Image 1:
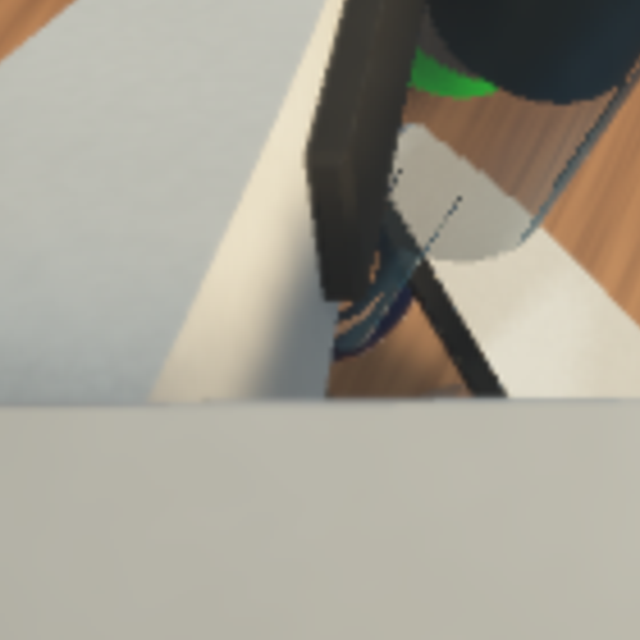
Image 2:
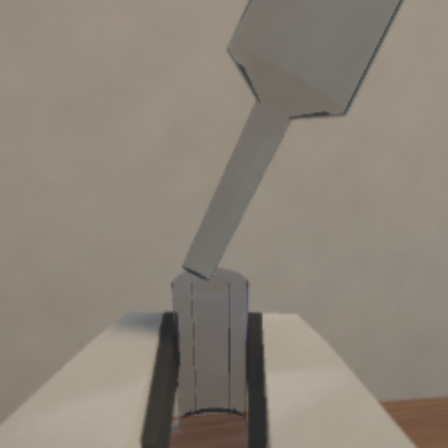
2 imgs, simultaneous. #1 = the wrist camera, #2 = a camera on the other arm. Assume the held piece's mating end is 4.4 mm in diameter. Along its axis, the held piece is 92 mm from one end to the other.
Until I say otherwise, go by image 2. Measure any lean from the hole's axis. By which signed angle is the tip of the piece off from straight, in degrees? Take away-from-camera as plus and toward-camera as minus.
-18°
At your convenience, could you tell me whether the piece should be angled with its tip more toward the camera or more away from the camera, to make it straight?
Away
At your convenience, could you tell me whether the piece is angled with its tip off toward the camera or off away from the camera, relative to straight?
Toward
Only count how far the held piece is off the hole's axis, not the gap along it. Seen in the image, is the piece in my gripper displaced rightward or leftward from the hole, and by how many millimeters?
Leftward, 2 mm
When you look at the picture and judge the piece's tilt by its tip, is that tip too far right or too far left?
The tip is too far left.
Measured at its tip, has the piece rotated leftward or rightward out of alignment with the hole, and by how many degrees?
Leftward, 27°
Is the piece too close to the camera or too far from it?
Too close
